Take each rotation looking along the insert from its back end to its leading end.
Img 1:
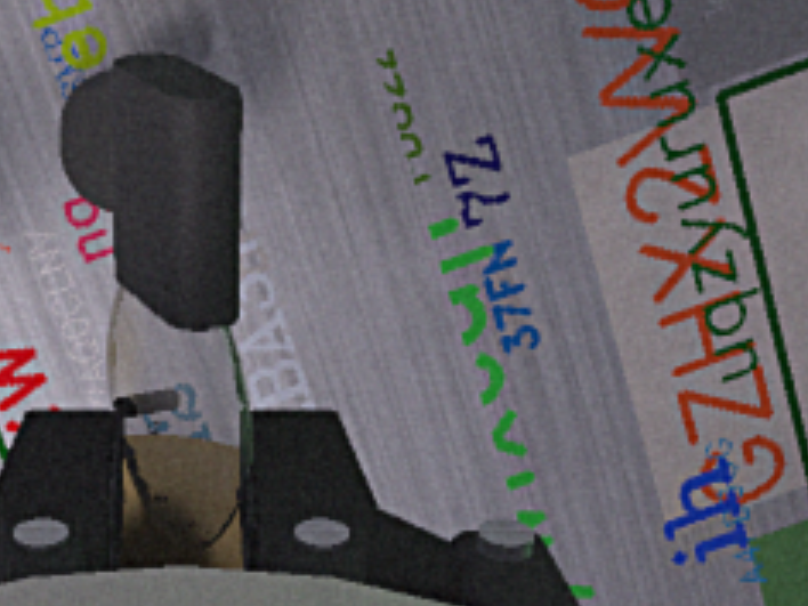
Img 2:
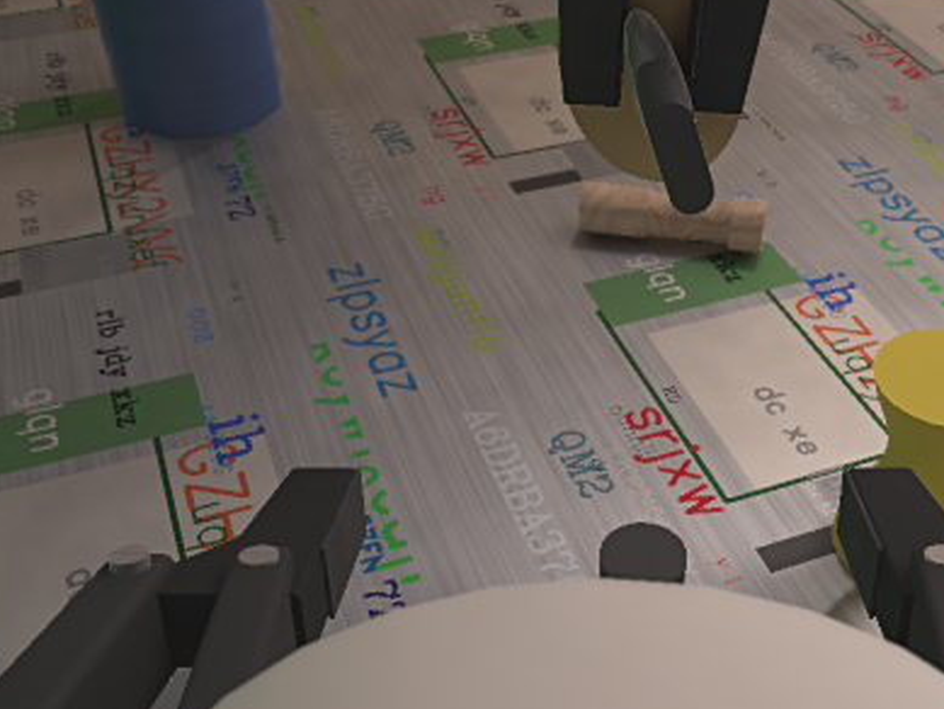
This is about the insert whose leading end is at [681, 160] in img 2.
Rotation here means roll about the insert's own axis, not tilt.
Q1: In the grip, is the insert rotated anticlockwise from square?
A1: no
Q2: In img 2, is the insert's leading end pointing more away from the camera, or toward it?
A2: toward
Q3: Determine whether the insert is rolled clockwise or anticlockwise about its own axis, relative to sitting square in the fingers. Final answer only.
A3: clockwise
